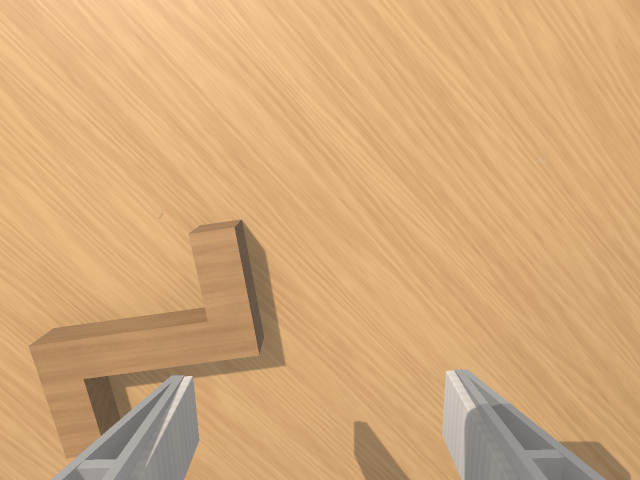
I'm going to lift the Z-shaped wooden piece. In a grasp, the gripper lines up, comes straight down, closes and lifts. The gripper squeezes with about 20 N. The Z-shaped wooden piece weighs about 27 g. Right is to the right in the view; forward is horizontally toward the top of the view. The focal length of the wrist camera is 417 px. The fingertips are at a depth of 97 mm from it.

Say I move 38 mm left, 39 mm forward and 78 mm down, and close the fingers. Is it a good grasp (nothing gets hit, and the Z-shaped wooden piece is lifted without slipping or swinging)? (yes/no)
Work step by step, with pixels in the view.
Open fingertips: (146, 195) and (293, 193)
Their height above the table: 6 mm
Way in: clear.
Between the pads: nothing. They close 3 mm to the side of it.
Answer: no

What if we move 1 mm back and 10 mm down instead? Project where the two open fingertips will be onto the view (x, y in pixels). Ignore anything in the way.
(208, 386) and (430, 381)

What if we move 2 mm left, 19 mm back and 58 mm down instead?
(238, 355) and (389, 352)

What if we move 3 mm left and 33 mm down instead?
(216, 340) and (400, 336)

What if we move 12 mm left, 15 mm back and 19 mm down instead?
(176, 413) and (376, 408)

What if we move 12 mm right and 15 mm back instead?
(253, 464) and (490, 458)
